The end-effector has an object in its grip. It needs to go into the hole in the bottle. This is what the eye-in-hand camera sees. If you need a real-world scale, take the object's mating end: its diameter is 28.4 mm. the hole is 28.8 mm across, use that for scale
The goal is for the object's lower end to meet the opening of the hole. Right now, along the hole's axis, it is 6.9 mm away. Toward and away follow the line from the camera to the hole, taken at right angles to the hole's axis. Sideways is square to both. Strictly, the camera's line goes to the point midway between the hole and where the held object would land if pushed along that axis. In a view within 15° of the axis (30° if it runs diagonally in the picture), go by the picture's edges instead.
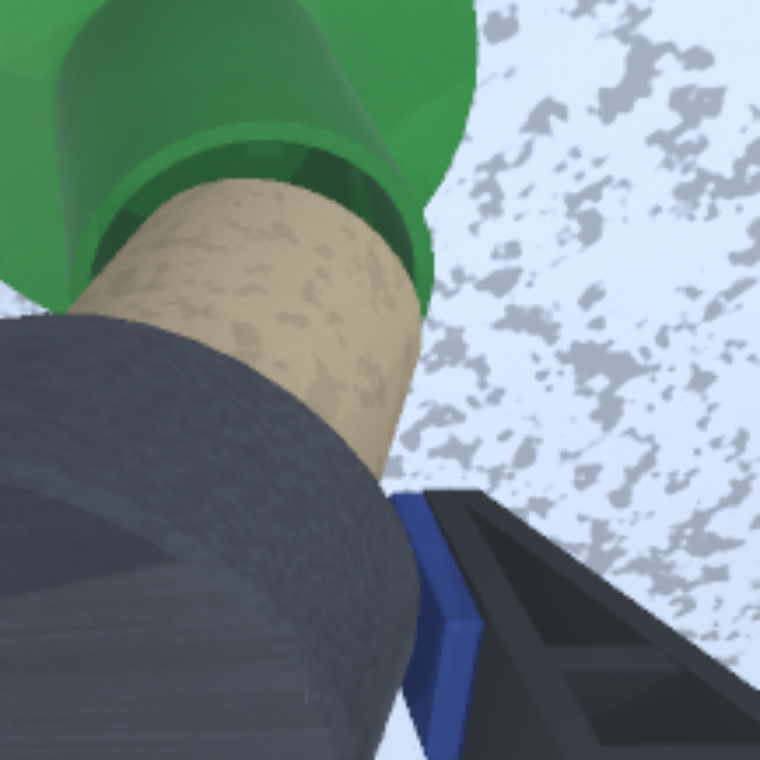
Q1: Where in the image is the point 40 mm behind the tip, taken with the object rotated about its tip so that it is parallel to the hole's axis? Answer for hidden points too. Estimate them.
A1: (366, 627)

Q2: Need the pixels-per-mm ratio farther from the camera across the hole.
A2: 9.8

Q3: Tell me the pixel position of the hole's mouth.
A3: (250, 292)

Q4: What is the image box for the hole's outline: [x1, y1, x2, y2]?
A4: [89, 141, 415, 427]

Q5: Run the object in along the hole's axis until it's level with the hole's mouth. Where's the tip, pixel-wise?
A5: (256, 275)

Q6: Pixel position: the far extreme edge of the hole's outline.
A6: (290, 420)

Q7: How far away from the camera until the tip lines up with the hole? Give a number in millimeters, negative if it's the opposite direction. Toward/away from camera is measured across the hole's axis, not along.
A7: 1

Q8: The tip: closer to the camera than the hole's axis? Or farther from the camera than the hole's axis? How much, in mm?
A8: closer, 1 mm

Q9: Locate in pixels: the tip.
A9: (267, 312)

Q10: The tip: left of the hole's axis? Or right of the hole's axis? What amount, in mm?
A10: right, 1 mm

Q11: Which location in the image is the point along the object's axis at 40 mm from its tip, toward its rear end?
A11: (78, 649)

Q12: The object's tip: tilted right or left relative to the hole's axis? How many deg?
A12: right, 27.1 degrees

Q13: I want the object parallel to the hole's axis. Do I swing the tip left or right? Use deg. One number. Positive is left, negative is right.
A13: 27.1
